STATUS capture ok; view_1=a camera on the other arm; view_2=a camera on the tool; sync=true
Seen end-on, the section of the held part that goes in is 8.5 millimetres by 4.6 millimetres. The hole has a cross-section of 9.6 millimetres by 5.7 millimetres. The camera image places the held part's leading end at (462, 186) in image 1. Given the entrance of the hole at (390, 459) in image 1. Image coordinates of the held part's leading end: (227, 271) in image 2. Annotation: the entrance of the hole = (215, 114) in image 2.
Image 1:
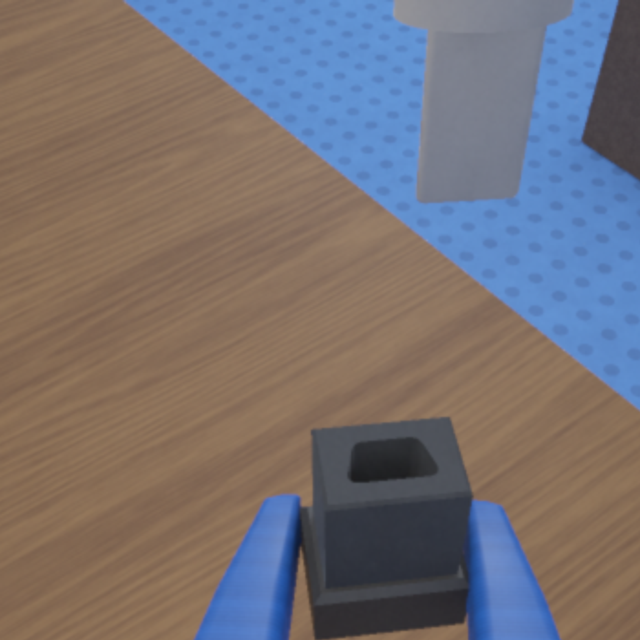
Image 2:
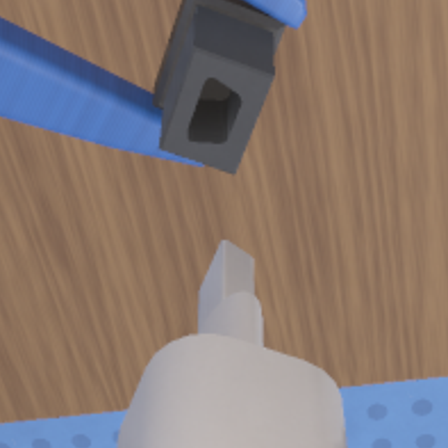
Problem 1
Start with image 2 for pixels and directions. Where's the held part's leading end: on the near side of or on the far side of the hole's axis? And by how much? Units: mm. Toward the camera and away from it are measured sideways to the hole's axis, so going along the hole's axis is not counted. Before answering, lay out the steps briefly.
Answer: Image 2: tip at (227, 271), hole at (215, 114)
Image 1: tip at (462, 186), hole at (390, 459)
Let g be the gap along the axis, d the offset away from image 2's camera, and s the offset to the right in image 2
s ≈ 2.3 mm
In image 2 it looks 17.9 mm out along the axis: 0.43 g + 0.9 d - 0.01 s = 17.9
In image 1 it looks 22.9 mm out along the axis: 0.67 g + 0.38 d + 0.63 s = 22.9
Solving: g = 28.4 mm, d = 6.3 mm
=> 6.3 mm to the far side
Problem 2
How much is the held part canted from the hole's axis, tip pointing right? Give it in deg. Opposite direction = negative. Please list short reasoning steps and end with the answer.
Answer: Tip at (227, 271)
30 mm back along its center line: (228, 434)
If it were straight, that would be at (223, 434)
The difference has a component of 4.8 px right
At about 9.72 px/mm, that's 4.8 / 9.72 = 0.5 mm
Its tail end leans asin(0.5 / 30) = 1° that way, so its tip points left
=> -1
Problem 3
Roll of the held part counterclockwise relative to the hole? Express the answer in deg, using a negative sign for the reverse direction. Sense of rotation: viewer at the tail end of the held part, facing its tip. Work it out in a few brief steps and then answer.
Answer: Across its tip, its midline runs from (209, 265) to (245, 277)
Matched to the hole, that would run from (209, 265) to (245, 276)
So it's rolled about 2° clockwise
=> -2
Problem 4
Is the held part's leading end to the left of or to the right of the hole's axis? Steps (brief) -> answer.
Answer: Tip at (227, 271), hole at (215, 114)
Gap along the axis ≈ 28.3 mm
Pushed straight in, it lands at (230, 157)
Its miss has a component of 16.5 px right
Scale that way ≈ 7.26 px/mm
Offset = 16.5 / 7.26 = 2.3 mm
=> Right
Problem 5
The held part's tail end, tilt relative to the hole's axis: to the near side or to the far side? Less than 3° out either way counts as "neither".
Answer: neither
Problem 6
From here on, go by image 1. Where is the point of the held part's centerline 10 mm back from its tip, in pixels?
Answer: (477, 61)
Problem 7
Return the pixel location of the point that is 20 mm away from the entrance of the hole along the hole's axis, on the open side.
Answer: (402, 304)
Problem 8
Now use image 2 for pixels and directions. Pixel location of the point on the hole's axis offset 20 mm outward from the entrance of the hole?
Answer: (211, 189)
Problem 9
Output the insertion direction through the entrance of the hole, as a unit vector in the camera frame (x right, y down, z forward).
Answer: [0.01, -0.70, 0.71]
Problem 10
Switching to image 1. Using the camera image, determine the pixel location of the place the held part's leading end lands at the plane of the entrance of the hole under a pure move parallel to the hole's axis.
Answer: (431, 426)
